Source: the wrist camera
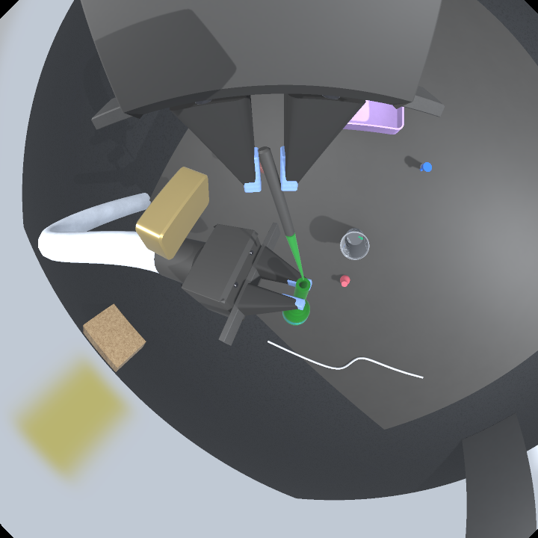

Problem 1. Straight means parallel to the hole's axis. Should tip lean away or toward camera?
away
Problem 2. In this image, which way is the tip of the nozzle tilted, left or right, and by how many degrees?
Right, 16 degrees
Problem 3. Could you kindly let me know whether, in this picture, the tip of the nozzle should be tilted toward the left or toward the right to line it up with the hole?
The tip should be tilted toward the left.
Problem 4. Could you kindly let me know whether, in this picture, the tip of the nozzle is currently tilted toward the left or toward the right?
The tip is tilted toward the right.
